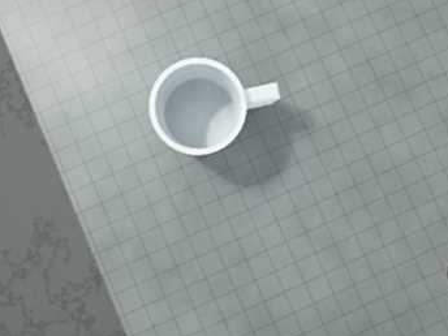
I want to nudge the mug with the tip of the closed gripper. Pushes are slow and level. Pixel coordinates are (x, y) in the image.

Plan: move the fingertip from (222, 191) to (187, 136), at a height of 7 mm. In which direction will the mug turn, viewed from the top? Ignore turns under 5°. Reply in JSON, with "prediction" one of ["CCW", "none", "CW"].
{"prediction": "CW"}
